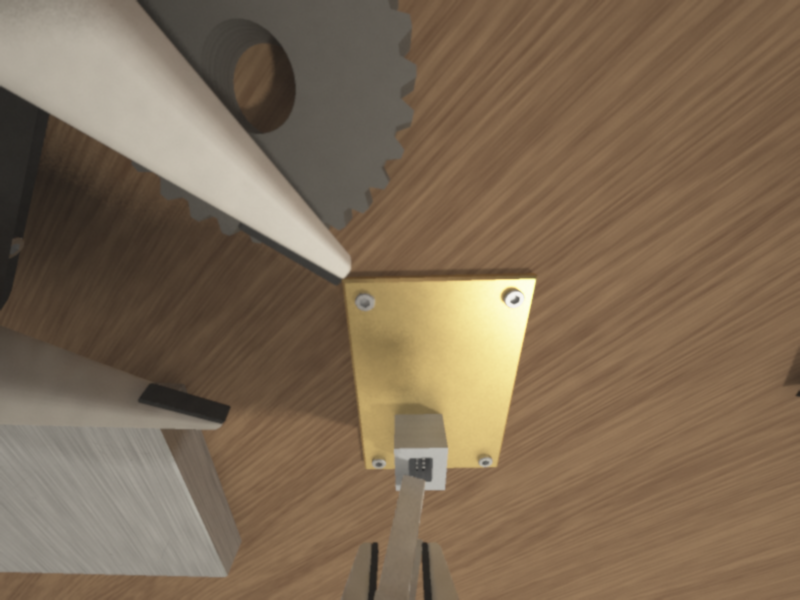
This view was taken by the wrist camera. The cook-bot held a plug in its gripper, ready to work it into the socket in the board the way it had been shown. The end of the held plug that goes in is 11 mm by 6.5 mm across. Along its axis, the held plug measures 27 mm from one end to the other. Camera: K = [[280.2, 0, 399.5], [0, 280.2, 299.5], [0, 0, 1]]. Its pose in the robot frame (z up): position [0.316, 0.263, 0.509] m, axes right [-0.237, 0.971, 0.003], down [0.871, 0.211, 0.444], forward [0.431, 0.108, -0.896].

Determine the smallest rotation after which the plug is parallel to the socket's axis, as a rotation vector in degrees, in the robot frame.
[-13, -4, 0]

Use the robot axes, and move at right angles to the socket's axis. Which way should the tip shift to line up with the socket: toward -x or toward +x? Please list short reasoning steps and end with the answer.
Move to the right ≈ 2.5 mm, along [-0.30, 0.95, 0.00]
Move away from the viewer ≈ -2.9 mm, along [0.95, 0.30, 0.00]
x: 2.5 × -0.3 + -2.9 × 0.95 = -3.5 mm
Answer: -x

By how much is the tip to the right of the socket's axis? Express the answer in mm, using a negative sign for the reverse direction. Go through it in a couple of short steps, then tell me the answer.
Tip at (413, 487), socket at (420, 470)
Gap along the axis ≈ 3.1 mm
Pushed straight in, it lands at (412, 476)
Its miss has a component of 8.3 px to the left
Scale that way ≈ 3.36 px/mm
Offset = 8.3 / 3.36 = 2.5 mm
Answer: -2.5

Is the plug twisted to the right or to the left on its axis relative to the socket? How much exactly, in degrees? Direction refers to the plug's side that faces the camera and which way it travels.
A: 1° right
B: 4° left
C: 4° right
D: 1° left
C

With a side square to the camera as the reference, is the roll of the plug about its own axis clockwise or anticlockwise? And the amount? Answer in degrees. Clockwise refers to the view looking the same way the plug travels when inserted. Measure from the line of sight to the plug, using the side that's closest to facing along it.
2° anticlockwise

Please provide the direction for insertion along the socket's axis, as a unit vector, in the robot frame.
[0.00, 0.00, -1.00]

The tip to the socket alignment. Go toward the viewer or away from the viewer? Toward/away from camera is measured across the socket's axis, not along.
Toward

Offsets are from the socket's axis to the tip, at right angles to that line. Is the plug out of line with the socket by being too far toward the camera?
No

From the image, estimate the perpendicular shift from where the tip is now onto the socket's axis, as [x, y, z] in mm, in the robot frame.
[-3.5, 1.5, 0.0]

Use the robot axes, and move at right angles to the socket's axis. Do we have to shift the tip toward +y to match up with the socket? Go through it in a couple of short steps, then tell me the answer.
Move to the right ≈ 2.5 mm, along [-0.30, 0.95, 0.00]
Move away from the viewer ≈ -2.9 mm, along [0.95, 0.30, 0.00]
y: 2.5 × 0.95 + -2.9 × 0.3 = 1.5 mm
Answer: Yes

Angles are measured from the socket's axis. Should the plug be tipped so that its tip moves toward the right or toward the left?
Its tip should move toward the left.

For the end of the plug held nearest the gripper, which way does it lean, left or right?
left

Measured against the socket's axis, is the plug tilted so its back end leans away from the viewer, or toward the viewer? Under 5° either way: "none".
none

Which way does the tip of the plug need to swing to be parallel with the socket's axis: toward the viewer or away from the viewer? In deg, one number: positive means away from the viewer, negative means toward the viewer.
0

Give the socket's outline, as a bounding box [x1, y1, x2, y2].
[408, 457, 433, 482]

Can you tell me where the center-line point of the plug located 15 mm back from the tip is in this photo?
(401, 550)

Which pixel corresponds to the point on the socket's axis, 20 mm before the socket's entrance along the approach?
(426, 556)

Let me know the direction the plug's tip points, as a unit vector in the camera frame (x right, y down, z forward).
[0.23, -0.44, 0.87]

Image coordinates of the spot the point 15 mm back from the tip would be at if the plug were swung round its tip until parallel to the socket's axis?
(416, 552)

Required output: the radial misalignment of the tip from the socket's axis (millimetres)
3.8
